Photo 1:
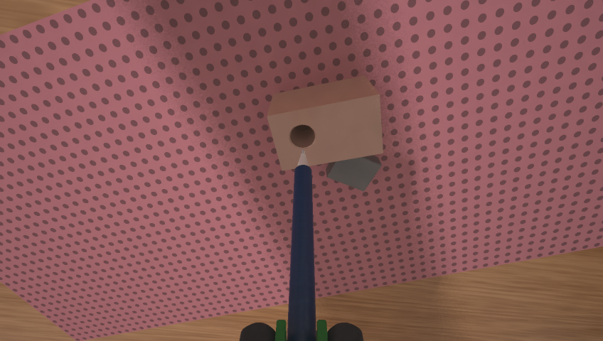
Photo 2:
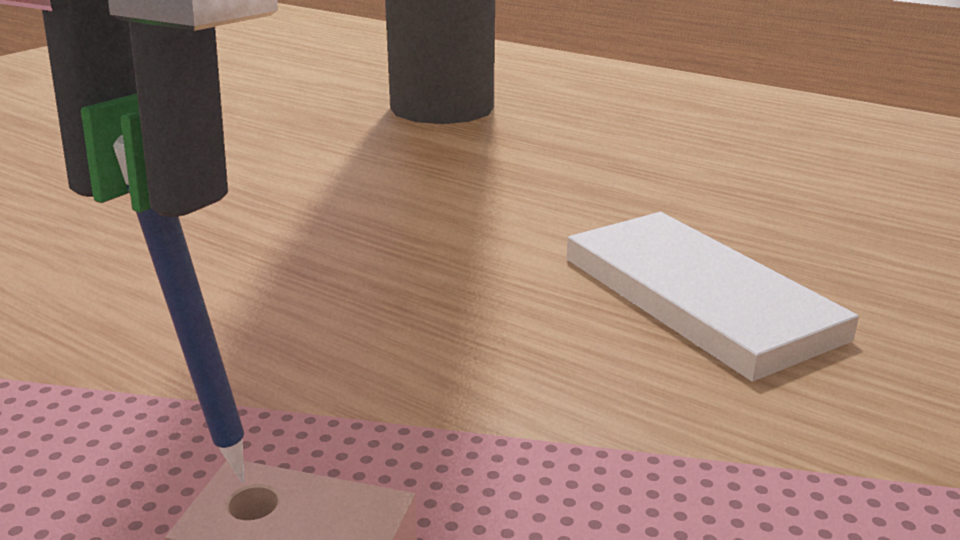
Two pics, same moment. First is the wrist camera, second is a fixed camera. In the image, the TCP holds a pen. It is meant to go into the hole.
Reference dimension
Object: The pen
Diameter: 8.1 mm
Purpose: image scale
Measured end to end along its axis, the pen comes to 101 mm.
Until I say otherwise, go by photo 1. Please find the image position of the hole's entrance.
(302, 137)
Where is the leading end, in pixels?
(303, 150)
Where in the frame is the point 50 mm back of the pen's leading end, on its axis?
(302, 229)
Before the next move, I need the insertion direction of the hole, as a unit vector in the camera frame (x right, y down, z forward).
[0.00, -0.52, 0.86]
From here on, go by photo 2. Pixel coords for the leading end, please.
(242, 481)
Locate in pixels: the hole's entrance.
(253, 501)
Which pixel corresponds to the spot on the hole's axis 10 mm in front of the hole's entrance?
(249, 472)
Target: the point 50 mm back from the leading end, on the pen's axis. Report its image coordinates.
(195, 334)
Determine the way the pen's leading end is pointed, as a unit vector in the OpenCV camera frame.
[0.07, 0.82, 0.57]
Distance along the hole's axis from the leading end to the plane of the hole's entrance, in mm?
9 mm
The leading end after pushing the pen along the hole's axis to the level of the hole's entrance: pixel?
(246, 508)
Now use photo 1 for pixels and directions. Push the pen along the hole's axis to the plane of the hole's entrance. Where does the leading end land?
(303, 142)
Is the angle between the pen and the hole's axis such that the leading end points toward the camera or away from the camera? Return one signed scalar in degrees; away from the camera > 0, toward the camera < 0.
-9
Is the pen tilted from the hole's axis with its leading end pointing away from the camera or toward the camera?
toward
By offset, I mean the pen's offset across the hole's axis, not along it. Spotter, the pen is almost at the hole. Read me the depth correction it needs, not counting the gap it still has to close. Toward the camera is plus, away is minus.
+3 mm
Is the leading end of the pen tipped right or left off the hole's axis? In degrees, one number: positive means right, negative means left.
1
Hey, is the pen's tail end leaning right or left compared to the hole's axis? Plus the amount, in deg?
left, 1°
